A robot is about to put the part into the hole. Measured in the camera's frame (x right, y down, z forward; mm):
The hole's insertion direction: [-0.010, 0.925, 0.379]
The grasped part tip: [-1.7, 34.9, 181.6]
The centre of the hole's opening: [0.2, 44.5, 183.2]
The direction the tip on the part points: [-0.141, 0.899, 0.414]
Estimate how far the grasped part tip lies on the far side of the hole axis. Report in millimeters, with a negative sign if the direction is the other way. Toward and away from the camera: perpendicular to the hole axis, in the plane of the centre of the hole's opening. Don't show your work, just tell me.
2.1
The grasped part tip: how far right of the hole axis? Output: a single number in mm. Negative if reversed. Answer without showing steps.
-2.0
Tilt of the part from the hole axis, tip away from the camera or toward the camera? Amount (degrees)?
away, 2.4°
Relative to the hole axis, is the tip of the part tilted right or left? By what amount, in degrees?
left, 7.5°
